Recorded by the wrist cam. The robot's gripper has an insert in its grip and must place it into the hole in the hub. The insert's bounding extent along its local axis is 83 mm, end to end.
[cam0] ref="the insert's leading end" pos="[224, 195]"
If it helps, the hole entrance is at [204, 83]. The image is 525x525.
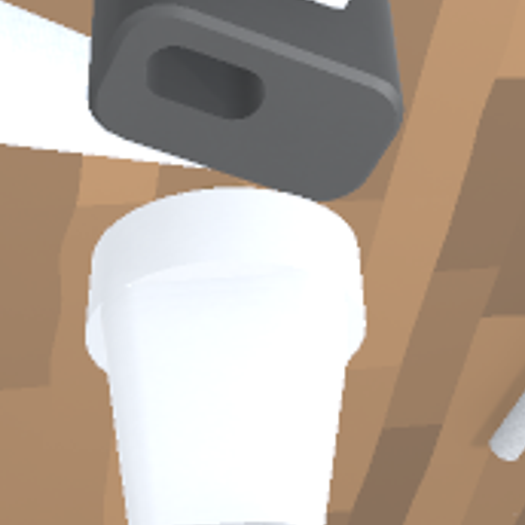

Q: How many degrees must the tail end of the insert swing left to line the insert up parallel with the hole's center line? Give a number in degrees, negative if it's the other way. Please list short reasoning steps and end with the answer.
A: Leading end at [224, 195]
30 mm back along its center line: [225, 391]
If it were straight, that would be at [229, 419]
The difference has a component of 3.9 px left
At about 11.47 px/mm, that's 3.9 / 11.47 = 0.3 mm
Its tail end leans asin(0.3 / 30) = 1° that way, so its leading end points right
Answer: -1
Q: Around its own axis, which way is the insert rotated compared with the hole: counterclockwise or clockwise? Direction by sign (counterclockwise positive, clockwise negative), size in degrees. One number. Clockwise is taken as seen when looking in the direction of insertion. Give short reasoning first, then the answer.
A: Across its leading end, its midline runs from [197, 197] to [252, 193]
Matched to the hole, that would run from [199, 185] to [250, 204]
So it's rolled about 29° counterclockwise
Answer: 29
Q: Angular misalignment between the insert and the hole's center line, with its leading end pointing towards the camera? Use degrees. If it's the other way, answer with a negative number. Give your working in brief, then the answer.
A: If it were straight, the insert would be seen about 41° from end-on
It's seen about 34° from end-on
Its tail end leans 41 - 34 = 7° towards the camera, so its leading end points away from the camera
Answer: -7
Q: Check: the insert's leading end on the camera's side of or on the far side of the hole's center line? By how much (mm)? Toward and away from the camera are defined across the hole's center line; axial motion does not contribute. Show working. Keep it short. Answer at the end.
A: Leading end at [224, 195], hole at [204, 83]
Gap along the axis ≈ 11.1 mm
Pushed straight in, it lands at [223, 125]
Its miss has a component of 41.8 px away from the camera
Scale that way ≈ 7.73 px/mm
Offset = 41.8 / 7.73 = 5.4 mm
Answer: far side, 5.4 mm
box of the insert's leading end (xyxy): [196, 183, 252, 207]
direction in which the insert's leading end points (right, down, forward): [-0.01, -0.63, 0.77]
